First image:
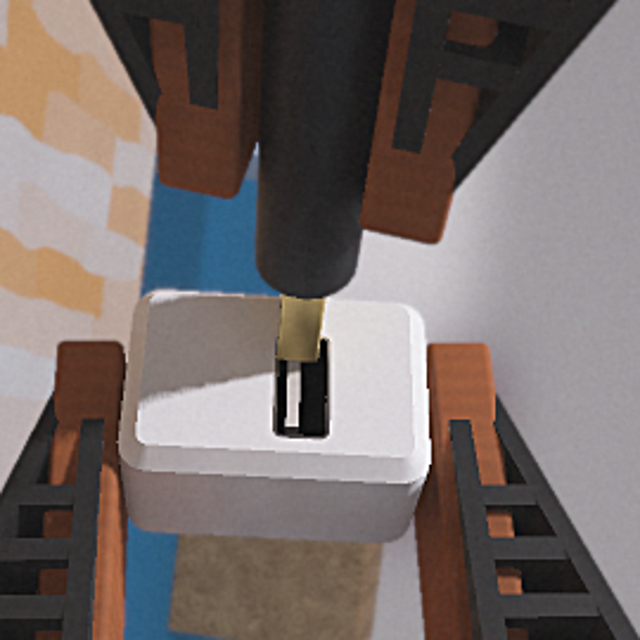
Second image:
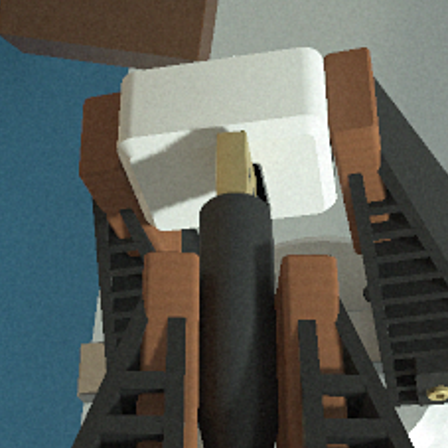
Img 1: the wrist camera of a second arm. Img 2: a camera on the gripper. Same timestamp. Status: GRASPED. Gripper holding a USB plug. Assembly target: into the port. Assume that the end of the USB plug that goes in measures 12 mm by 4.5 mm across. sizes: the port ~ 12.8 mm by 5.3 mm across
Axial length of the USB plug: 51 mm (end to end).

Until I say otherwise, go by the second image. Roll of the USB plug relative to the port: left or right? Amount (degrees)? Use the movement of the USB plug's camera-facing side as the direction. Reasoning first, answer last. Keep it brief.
Across its tip, its midline runs from x=222, y=157 to x=251, y=154
Matched to the port, that would run from x=222, y=158 to x=250, y=154
So it's rolled about 2° right
Answer: 2° right

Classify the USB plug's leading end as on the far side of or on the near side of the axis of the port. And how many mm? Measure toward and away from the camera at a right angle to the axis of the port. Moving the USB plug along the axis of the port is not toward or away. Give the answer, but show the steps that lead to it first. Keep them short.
The second image: tip at x=236, y=156, port at x=248, y=190
The first image: tip at x=299, y=317, port at x=302, y=385
Let g be the gap along the axis, d the offset away from the second image's camera, and s the offset to the right in the second image
s ≈ -1.8 mm
In the second image it looks -5.2 mm out along the axis: 0.78 g + 0.62 d = -5.2
In the first image it looks 7.4 mm out along the axis: 0.57 g - 0.82 d - 0.06 s = 7.4
Solving: g = 0.3 mm, d = -8.7 mm
Answer: 8.7 mm to the near side

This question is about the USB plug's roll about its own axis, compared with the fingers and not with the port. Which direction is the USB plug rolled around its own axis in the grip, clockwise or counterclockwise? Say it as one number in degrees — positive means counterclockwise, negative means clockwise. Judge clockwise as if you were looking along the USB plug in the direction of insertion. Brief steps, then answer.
Across its tip, its midline runs from x=222, y=157 to x=251, y=154
Square in the fingers, that would run from x=222, y=156 to x=251, y=156
So it's rolled about 11° counterclockwise
Answer: 11

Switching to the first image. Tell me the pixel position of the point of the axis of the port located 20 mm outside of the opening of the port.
x=317, y=261

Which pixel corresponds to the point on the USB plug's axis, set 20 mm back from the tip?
x=312, y=190

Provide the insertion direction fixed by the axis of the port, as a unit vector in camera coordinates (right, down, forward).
[-0.04, 0.50, 0.87]

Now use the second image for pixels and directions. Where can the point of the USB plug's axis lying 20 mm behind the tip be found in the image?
x=237, y=265

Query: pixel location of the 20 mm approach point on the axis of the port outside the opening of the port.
x=250, y=294

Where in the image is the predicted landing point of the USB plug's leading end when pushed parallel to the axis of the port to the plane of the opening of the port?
x=236, y=155

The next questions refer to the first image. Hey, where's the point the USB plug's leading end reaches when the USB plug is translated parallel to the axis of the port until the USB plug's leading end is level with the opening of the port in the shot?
x=299, y=319
